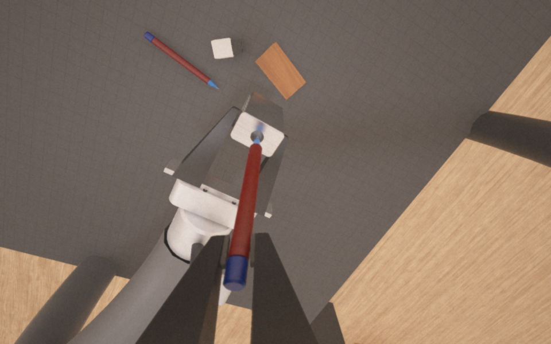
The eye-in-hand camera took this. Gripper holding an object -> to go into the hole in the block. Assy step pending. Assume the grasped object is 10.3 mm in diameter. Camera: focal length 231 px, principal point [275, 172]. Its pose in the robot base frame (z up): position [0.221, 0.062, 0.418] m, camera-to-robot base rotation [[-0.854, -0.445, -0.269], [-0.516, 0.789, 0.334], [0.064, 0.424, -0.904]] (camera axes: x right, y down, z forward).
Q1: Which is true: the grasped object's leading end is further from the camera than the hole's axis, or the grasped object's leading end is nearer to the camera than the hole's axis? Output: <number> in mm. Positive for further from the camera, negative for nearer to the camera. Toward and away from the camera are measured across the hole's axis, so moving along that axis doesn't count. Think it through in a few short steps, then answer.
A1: Leading end at [257, 136], hole at [257, 136]
Gap along the axis ≈ 2.4 mm
Pushed straight in, it lands at [258, 135]
Its miss has a component of 1.7 px nearer to the camera
Scale that way ≈ 1.05 px/mm
Offset = 1.7 / 1.05 = 1.6 mm
Answer: -1.6
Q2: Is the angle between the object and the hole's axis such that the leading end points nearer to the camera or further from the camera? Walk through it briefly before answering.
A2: Leading end at [257, 136]
50 mm back along its center line: [251, 173]
If it were straight, that would be at [251, 166]
The difference has a component of 7.1 px further from the camera
At about 1.22 px/mm, that's 7.1 / 1.22 = 5.8 mm
Its tail end leans asin(5.8 / 50) = 7° that way, so its leading end points nearer to the camera
Answer: Nearer
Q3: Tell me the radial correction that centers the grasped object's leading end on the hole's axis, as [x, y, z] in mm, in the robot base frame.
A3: [0.0, 1.6, -0.3]
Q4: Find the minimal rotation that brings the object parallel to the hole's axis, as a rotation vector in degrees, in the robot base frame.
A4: [6, 3, 0]
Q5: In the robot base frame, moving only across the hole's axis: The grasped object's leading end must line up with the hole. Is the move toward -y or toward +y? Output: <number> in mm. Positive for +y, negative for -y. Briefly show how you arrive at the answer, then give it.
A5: Move to the right ≈ -0.5 mm, along [-0.95, -0.31, 0.05]
Move further from the camera ≈ 1.6 mm, along [-0.32, 0.94, -0.15]
y: -0.5 × -0.31 + 1.6 × 0.94 = 1.7 mm
Answer: 1.7
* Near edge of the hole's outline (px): [258, 130]
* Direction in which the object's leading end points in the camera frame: [0.02, -0.64, 0.77]
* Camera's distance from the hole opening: 20.5 cm
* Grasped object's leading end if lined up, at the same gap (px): [256, 138]
